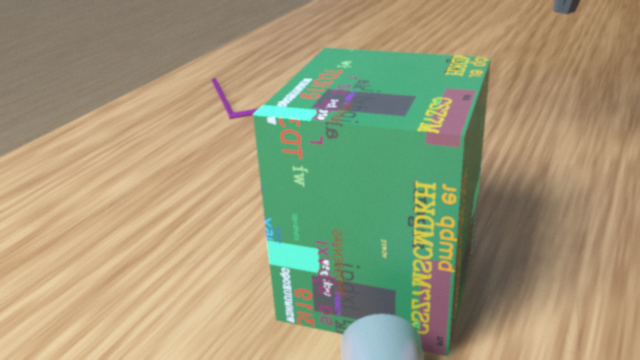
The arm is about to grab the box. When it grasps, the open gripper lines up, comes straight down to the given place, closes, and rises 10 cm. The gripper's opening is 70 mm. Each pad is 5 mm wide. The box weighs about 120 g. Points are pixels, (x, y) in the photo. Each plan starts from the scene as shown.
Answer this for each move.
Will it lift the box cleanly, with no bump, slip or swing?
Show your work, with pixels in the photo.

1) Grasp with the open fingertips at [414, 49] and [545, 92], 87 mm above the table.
Way in: clear.
The fingers overlap it by 5 mm from their tips.
They meet a corner or a slope.
That's too steep for friction to hold.
Answer: No.

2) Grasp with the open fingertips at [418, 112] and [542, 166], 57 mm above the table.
Way in: clear.
The fingers overlap it by 35 mm from their tips.
They meet a corner or a slope.
That's too steep for friction to hold.
Answer: No.
